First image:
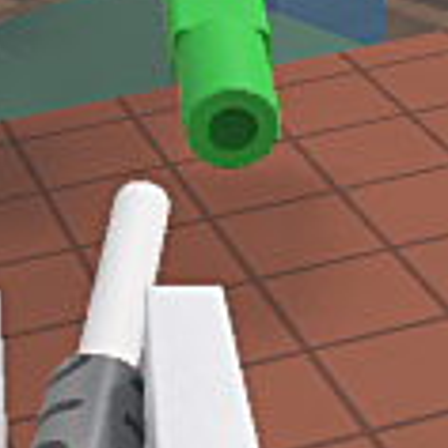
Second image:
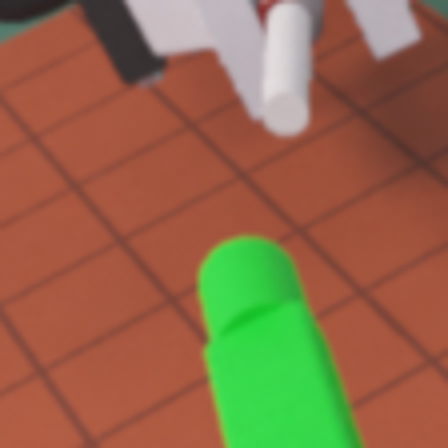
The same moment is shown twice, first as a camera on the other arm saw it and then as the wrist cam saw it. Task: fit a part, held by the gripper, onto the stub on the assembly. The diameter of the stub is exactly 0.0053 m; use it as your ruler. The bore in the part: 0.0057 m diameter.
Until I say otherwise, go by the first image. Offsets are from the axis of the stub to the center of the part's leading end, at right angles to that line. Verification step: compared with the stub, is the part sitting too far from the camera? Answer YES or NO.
YES
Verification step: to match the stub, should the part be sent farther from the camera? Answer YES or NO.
NO
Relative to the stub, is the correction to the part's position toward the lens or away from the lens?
Toward the lens
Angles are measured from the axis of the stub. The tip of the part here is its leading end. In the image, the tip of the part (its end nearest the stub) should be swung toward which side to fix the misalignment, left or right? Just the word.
left
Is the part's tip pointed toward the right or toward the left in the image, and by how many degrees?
Toward the right, 9°
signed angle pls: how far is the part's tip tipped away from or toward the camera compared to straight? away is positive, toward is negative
-2°
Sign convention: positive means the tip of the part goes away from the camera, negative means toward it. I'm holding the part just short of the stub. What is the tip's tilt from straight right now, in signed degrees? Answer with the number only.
-2
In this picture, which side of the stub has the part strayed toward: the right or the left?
It has strayed toward the right.
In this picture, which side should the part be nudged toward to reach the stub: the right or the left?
It should be nudged toward the left.
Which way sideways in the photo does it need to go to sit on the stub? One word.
left
